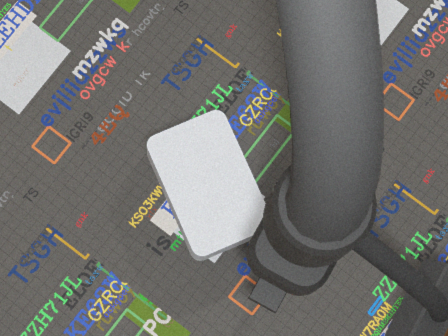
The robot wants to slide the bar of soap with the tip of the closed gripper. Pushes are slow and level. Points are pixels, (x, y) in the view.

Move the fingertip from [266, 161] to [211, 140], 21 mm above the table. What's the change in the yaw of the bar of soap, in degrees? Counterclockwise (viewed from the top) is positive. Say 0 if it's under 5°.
23
